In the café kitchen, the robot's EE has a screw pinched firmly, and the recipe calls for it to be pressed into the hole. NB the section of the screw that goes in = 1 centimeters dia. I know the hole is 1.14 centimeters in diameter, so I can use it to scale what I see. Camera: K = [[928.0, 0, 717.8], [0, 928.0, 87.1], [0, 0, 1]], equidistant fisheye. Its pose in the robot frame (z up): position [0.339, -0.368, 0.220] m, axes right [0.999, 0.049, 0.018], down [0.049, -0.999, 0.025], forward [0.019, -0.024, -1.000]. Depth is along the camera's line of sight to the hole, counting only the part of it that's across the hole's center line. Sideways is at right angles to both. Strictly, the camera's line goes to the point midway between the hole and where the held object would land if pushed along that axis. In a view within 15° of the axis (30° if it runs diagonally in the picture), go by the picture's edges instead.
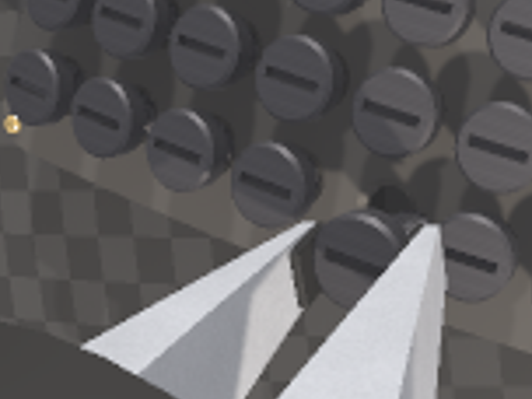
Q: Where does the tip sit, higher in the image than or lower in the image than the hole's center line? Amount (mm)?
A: lower, 6.7 mm
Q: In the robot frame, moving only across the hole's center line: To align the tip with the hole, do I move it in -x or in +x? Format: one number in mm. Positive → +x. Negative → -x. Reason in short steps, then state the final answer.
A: Move down in the image ≈ -6.7 mm, along [0.50, -0.87, 0.00]
Move away from the camera ≈ 5.0 mm, along [-0.87, -0.50, 0.00]
x: -6.7 × 0.5 + 5.0 × -0.87 = -7.7 mm
So: -7.7
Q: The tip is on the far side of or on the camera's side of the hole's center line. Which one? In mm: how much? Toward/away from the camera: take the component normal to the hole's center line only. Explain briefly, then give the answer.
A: Tip at [413, 231], hole at [386, 211]
Gap along the axis ≈ 4.0 mm
Pushed straight in, it lands at [418, 227]
Its miss has a component of 20.1 px towards the camera
Scale that way ≈ 4.06 px/mm
Offset = 20.1 / 4.06 = 5.0 mm
So: camera's side, 5.0 mm
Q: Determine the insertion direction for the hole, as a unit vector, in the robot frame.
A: [0.00, 0.00, -1.00]
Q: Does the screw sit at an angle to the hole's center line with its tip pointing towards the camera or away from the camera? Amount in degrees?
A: 0°
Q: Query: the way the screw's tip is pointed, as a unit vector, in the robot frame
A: [0.00, 0.00, -1.00]
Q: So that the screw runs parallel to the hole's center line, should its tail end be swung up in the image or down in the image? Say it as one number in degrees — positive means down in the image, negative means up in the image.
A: 0
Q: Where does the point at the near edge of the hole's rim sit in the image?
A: [407, 200]
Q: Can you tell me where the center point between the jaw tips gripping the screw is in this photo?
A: [375, 249]
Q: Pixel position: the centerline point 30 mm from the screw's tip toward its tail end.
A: [366, 258]
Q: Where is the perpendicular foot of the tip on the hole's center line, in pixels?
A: [381, 213]
